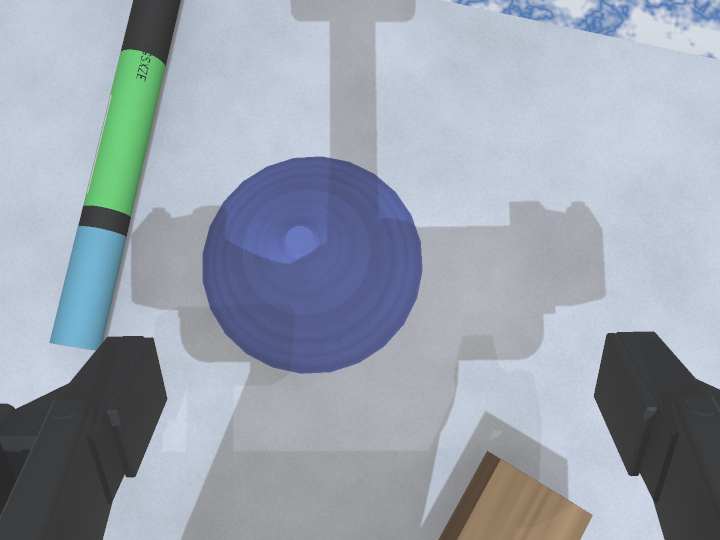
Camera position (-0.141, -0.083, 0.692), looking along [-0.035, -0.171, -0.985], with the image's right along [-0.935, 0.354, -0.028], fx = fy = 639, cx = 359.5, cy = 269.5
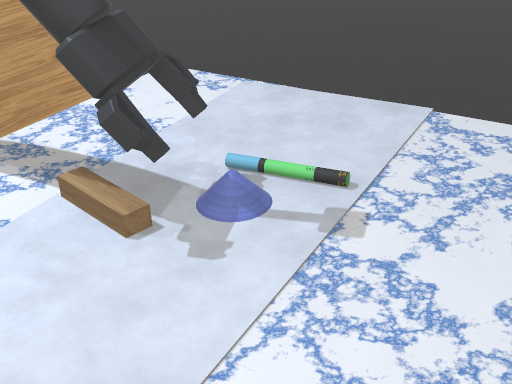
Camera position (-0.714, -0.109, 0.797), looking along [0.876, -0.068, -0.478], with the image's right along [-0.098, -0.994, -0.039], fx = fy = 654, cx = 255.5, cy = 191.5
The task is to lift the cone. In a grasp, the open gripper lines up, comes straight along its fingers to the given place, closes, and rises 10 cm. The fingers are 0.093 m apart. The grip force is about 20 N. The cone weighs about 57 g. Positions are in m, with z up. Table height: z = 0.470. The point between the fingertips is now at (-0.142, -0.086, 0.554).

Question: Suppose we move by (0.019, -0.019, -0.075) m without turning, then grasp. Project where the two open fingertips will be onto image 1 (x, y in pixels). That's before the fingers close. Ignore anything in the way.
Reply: (166, 337) and (445, 335)

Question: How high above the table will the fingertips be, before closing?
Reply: 0.009 m

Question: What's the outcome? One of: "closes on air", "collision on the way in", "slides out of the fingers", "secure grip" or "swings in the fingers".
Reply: slides out of the fingers
